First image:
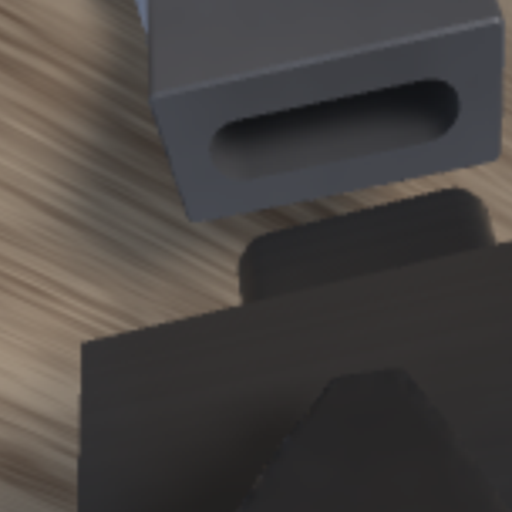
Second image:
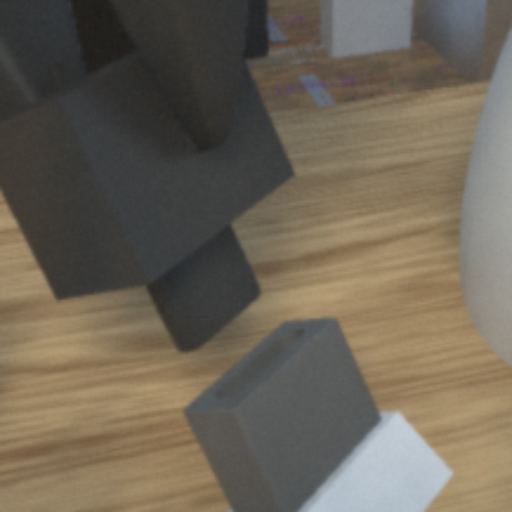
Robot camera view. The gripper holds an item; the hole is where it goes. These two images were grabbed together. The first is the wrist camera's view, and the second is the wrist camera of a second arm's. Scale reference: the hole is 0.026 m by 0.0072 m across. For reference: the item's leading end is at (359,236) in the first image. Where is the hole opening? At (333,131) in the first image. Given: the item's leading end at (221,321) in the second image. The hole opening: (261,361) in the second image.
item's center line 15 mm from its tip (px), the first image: (379,347)
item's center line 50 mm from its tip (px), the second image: (115,99)
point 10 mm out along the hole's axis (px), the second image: (241,319)
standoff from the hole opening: 10.3 mm
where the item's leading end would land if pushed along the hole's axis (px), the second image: (242,364)
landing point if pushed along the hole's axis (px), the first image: (347,169)
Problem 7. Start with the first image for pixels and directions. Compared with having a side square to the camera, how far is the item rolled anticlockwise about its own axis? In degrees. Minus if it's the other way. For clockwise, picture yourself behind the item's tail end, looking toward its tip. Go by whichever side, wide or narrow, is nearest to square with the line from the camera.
1
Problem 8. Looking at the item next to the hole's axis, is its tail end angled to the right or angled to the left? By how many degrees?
0 deg
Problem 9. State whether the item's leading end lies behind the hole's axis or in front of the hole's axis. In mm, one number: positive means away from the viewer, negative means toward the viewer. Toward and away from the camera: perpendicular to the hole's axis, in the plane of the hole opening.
4.9
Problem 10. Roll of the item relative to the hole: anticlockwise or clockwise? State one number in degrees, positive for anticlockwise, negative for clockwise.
3
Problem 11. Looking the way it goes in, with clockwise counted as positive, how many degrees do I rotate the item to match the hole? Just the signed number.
+3
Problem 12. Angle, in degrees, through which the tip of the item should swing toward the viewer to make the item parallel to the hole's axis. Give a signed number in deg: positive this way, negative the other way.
0
